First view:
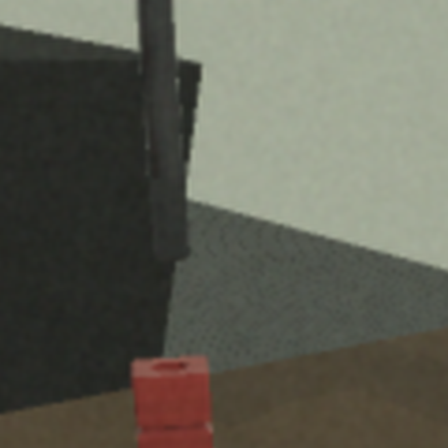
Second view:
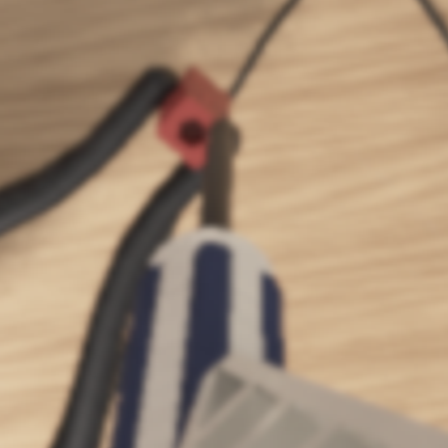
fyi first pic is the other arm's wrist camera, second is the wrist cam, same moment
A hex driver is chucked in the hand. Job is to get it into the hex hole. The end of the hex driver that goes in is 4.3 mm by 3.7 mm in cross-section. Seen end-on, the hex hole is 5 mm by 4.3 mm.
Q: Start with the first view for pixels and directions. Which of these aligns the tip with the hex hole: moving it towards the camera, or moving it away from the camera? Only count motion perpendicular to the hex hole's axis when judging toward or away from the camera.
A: Towards
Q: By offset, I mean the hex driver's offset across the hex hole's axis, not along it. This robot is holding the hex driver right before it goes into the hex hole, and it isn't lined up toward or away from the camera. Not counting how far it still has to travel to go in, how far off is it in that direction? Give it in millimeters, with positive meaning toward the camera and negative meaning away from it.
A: -5.8 mm
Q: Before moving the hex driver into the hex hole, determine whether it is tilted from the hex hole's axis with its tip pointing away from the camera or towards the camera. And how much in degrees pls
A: 0 deg
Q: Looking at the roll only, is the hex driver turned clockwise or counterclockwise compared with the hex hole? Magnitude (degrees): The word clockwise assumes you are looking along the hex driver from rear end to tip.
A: Can't tell exactly from this view: probably between 21 deg clockwise and 16 deg counterclockwise. I'd look again from closer, or from another side.
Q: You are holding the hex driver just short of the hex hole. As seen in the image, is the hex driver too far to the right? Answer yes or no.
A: Yes
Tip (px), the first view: (172, 259)
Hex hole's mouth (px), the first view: (169, 366)
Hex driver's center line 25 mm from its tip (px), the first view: (157, 45)
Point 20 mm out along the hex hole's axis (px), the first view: (157, 198)
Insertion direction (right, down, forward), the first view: [0.09, 0.96, 0.27]
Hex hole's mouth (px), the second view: (192, 132)
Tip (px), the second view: (221, 129)
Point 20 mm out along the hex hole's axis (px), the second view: (187, 167)
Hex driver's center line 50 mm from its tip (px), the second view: (214, 230)
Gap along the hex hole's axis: 11.8 mm
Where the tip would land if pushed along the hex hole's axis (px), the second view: (222, 110)
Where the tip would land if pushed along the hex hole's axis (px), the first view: (179, 354)
